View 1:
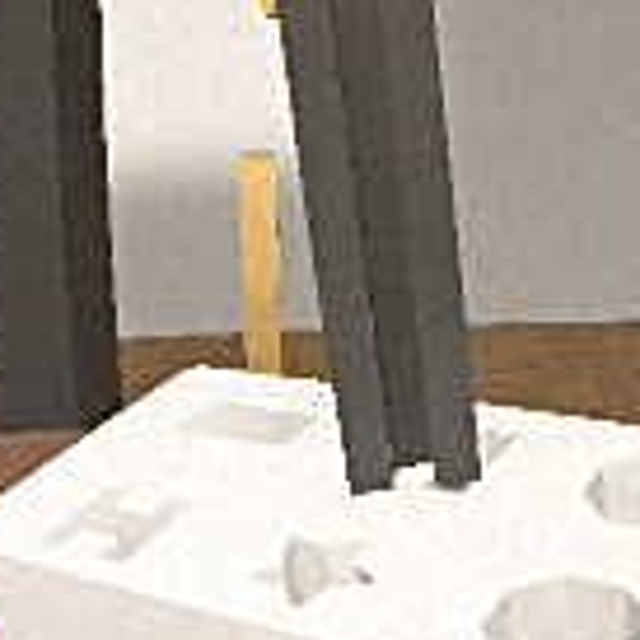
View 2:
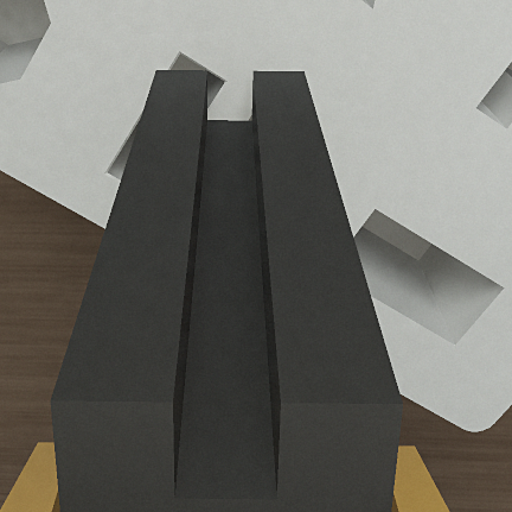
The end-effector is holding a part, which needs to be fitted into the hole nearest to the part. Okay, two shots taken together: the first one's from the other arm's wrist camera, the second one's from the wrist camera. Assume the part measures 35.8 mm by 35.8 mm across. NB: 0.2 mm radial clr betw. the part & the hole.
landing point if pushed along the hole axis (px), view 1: [413, 461]
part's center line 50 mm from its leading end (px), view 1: [391, 289]
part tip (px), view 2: [229, 141]
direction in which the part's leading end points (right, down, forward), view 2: [0.00, -0.41, 0.91]
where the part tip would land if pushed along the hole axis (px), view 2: [229, 139]
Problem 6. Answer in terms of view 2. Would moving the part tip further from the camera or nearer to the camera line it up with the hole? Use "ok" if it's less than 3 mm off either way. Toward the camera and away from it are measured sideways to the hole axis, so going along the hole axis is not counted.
further
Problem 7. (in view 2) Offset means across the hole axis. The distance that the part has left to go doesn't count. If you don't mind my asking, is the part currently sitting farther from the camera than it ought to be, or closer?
closer
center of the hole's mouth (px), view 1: [435, 452]
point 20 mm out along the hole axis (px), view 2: [202, 181]
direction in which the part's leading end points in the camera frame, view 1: [0.10, 0.85, 0.51]
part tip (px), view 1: [413, 456]
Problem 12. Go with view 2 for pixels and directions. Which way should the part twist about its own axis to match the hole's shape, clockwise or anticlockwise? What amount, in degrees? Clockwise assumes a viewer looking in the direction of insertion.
clockwise, 32°
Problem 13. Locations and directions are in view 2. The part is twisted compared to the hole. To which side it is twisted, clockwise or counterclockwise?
Counterclockwise
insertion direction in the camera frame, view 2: [0.00, -0.41, 0.91]
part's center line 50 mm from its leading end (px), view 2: [228, 222]
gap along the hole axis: 1.3 mm
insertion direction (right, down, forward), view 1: [0.10, 0.85, 0.51]
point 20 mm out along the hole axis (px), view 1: [427, 388]
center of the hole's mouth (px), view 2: [204, 152]
